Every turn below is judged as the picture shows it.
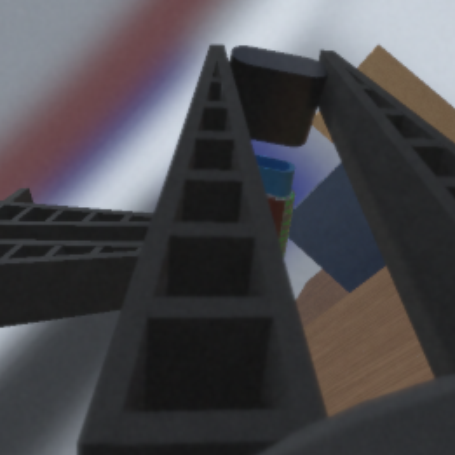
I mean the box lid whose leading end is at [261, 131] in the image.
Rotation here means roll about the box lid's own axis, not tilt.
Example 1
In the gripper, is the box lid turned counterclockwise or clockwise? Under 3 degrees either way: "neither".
clockwise
